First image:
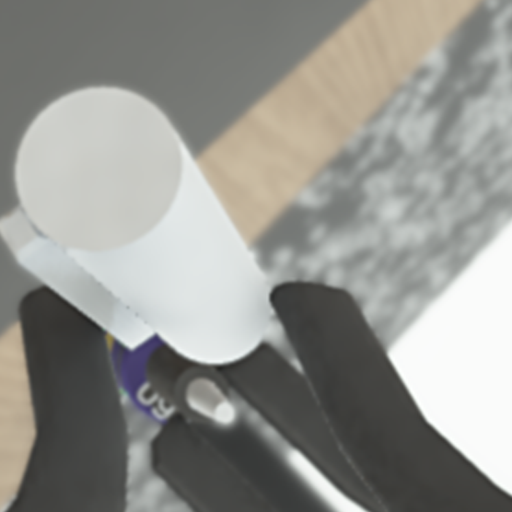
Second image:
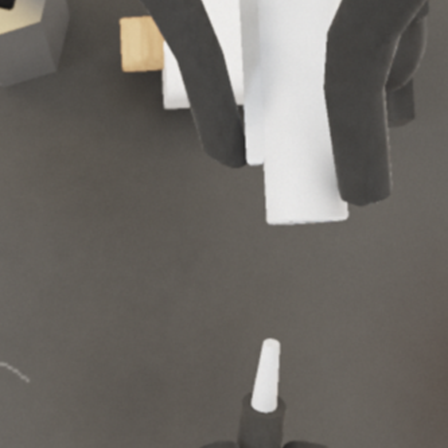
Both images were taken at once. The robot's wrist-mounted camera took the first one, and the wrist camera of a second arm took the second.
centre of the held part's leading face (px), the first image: [212, 303]
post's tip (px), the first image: [225, 413]
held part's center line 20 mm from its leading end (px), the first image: [167, 250]
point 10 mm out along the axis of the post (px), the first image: [252, 435]
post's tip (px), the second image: [271, 343]
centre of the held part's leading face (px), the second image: [307, 221]
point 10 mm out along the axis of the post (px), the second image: [279, 276]
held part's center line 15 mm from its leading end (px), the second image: [301, 111]
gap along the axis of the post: 12.4 mm
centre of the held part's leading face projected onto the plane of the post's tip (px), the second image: [296, 300]
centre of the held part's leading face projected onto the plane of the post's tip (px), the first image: [182, 289]

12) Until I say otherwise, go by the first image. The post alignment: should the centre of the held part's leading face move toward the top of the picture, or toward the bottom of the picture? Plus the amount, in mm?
down, 11.9 mm

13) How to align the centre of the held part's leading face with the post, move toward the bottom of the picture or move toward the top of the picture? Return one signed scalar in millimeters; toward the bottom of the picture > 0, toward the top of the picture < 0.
+11.9

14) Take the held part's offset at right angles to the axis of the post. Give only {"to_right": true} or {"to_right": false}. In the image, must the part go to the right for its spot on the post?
{"to_right": true}

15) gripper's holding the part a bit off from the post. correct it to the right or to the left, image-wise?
to the right

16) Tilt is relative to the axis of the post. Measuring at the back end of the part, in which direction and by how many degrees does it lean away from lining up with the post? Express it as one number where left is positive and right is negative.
+21°

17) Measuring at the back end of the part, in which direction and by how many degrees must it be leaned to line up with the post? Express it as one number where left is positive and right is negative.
-21°

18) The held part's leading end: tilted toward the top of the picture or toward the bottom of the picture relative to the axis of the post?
down

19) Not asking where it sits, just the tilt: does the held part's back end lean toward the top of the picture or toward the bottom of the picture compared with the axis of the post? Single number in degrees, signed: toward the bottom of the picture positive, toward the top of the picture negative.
-17

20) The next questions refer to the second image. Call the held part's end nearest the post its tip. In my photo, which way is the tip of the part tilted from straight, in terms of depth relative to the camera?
Toward the camera

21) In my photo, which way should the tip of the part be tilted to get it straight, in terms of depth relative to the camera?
Away from the camera
